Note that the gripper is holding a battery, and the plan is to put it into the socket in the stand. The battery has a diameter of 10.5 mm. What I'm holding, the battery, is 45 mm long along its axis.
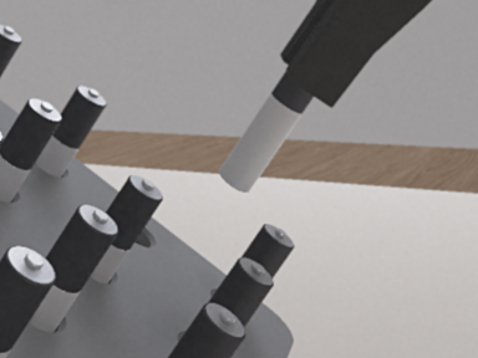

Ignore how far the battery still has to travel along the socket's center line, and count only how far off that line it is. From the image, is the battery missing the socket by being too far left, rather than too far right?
No
